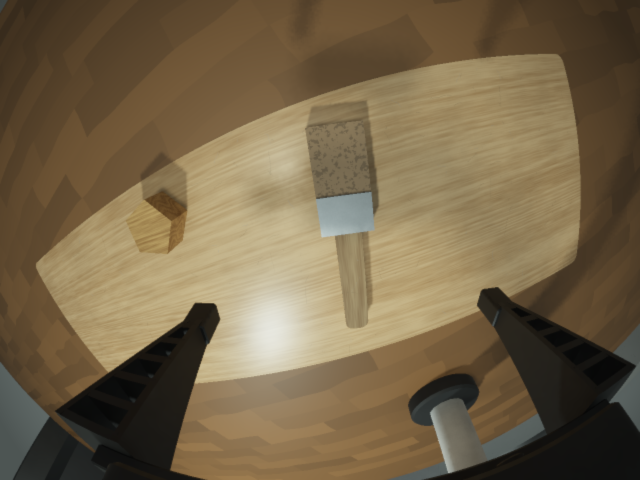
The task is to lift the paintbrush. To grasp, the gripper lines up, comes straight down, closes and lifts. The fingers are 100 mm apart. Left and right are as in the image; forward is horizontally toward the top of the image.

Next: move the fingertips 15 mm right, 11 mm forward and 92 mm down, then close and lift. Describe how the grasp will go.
It's held firmly, and lifts cleanly.

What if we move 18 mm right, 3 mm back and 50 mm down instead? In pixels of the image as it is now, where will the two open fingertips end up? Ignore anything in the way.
(282, 259) and (460, 250)

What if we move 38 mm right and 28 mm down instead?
(321, 275) and (509, 262)

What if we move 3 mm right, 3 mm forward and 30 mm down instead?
(244, 266) and (455, 256)
